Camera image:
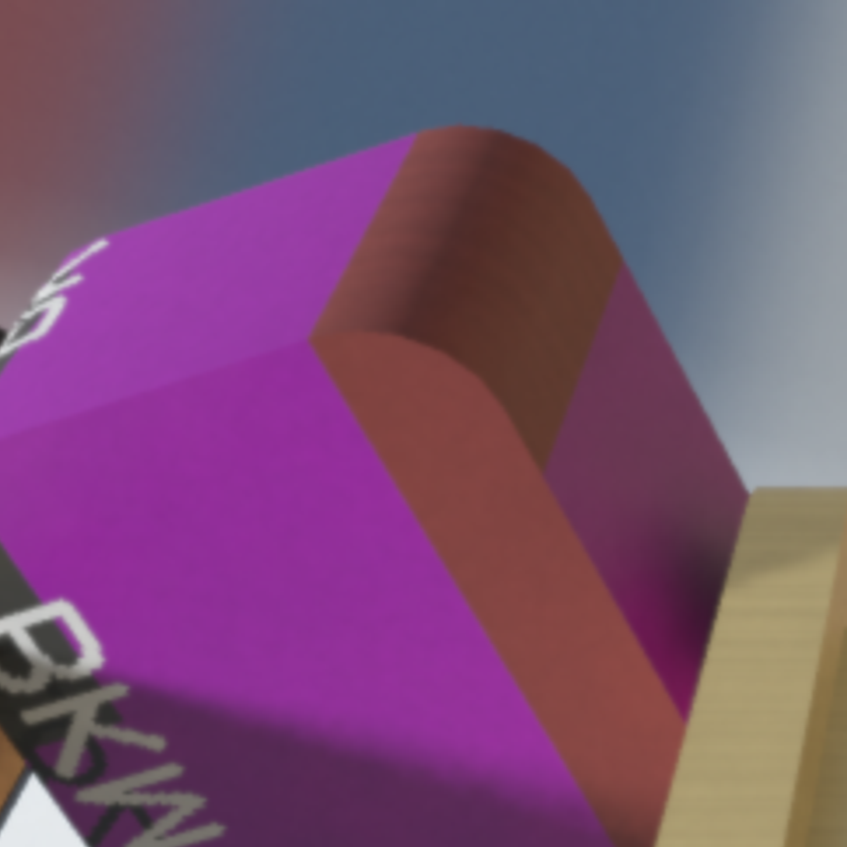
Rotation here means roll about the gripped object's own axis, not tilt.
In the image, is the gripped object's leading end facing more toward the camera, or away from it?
away
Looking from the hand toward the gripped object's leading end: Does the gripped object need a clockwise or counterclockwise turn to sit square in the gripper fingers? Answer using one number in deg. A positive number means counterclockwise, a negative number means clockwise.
-20
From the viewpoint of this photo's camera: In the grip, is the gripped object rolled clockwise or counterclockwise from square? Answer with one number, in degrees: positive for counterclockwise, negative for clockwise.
+20
